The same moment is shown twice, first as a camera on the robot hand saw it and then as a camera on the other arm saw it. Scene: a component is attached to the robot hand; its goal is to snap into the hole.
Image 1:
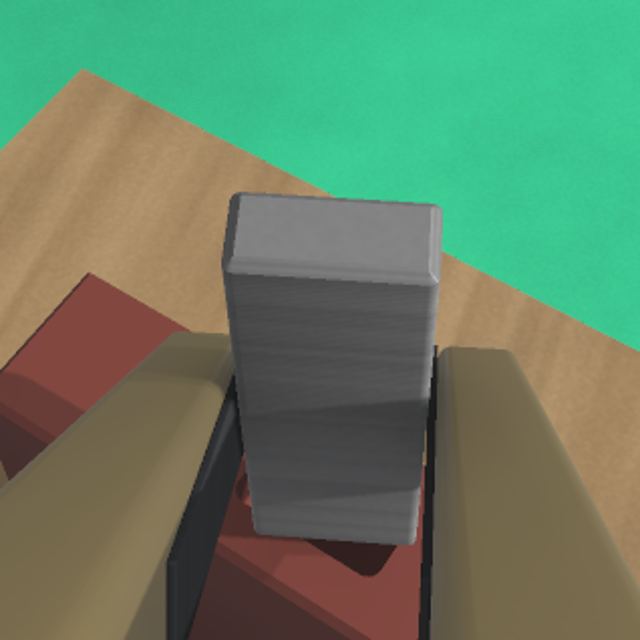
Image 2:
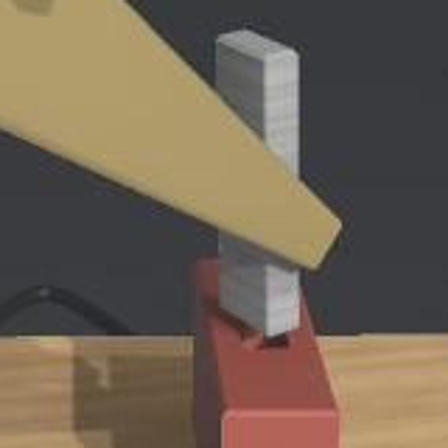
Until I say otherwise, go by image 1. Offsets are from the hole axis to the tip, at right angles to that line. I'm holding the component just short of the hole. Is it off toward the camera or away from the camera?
It's off toward the camera.

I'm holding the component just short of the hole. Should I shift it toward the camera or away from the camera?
I should shift it away from the camera.

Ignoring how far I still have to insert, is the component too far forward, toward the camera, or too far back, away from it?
It's too far forward.

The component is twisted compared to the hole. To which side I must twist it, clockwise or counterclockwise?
Clockwise

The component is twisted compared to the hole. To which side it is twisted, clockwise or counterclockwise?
Counterclockwise

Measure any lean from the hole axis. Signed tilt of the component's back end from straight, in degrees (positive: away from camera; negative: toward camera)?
-4°

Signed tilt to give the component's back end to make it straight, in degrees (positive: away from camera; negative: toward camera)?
+4°

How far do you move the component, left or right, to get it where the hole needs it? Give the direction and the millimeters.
1.3 mm left
